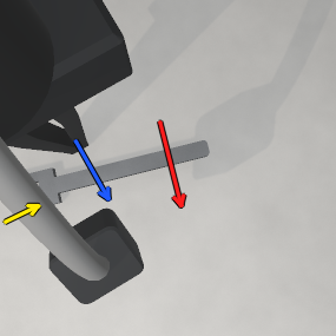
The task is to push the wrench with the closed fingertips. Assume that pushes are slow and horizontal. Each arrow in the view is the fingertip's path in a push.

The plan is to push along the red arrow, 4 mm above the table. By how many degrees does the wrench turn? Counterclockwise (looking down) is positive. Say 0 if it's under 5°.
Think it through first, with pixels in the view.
The push goes from [160, 122] to [181, 205].
In the view, it goes mostly down.
The center of mass is at [106, 173].
The push's line passes right of the center of mass.
Pushing down, right of the center of mass, turns it clockwise.
Answer: -34
